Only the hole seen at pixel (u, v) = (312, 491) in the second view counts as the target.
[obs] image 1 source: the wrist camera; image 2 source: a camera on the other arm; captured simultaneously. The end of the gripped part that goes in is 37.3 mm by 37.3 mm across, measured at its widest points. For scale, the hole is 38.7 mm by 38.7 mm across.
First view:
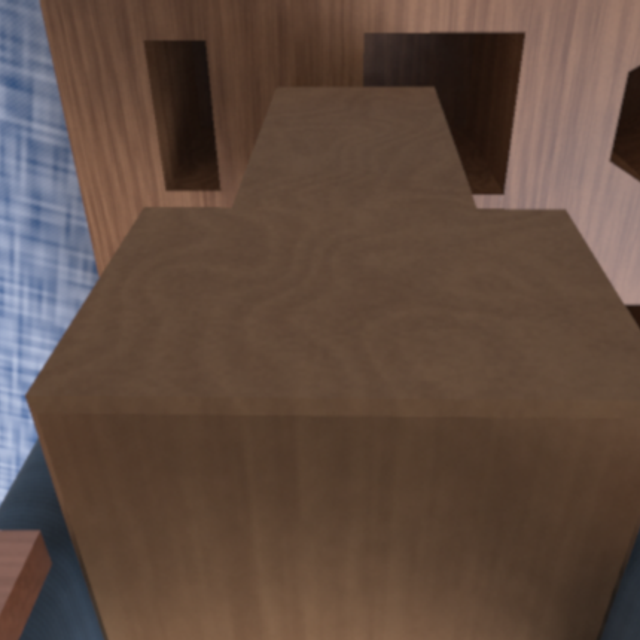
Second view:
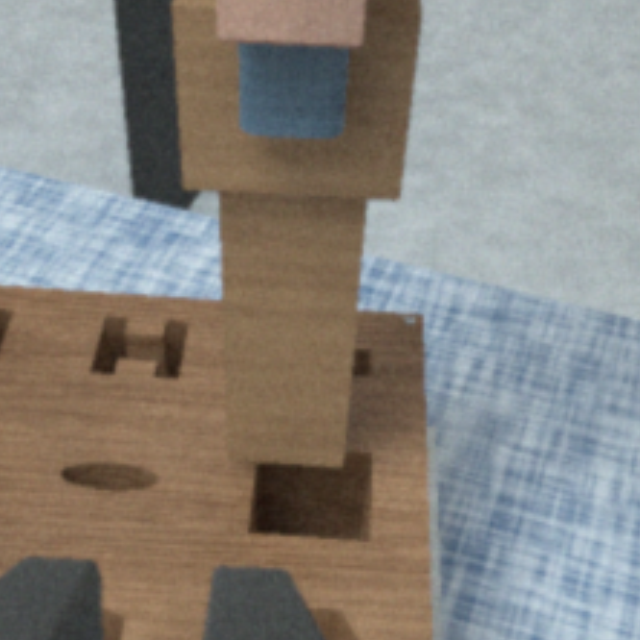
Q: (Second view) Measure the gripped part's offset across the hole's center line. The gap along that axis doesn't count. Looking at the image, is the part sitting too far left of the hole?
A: Yes
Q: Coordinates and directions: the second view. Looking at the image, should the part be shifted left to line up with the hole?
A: No
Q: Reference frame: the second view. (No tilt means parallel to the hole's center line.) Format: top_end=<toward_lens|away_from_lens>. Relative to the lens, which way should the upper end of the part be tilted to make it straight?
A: top_end=toward_lens
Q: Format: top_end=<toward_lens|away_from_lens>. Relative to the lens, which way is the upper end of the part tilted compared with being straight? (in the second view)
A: top_end=away_from_lens
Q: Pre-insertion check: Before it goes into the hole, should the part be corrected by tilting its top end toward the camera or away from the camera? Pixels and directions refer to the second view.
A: Its top end should be tilted 1.8° toward the camera.
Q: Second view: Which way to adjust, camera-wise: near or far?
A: Near.
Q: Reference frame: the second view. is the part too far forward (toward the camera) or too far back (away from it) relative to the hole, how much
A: too far back, 21.5 mm
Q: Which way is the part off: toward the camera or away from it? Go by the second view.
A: Away from the camera, 21.5 mm.
